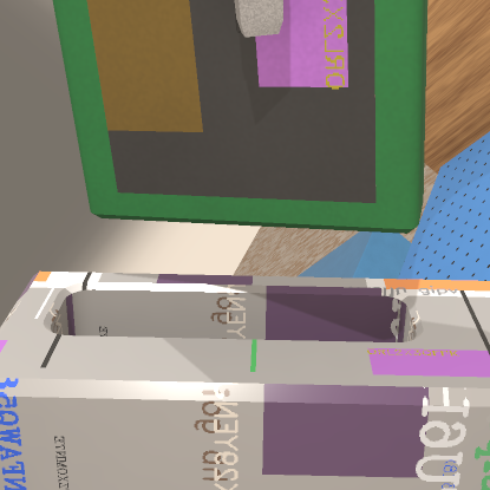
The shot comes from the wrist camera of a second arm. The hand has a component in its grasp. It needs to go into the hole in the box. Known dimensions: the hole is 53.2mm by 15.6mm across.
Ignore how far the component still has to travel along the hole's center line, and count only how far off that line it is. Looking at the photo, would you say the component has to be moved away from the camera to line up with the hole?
No
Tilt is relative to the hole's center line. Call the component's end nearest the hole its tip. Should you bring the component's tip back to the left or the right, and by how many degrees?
The left, 5.0°
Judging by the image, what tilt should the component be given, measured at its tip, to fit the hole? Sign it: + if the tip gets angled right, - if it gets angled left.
-5.0°
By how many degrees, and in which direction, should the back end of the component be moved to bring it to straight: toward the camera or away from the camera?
4.1°, away from the camera
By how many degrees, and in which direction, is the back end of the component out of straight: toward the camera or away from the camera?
4.1°, toward the camera
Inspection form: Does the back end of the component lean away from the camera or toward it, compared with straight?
The back end leans 4.1° toward the camera.
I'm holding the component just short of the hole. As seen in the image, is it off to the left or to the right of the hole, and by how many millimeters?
To the right, 3 mm
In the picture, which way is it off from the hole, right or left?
right
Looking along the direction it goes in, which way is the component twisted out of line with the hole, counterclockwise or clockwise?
It's twisted 13.5° clockwise out of line.
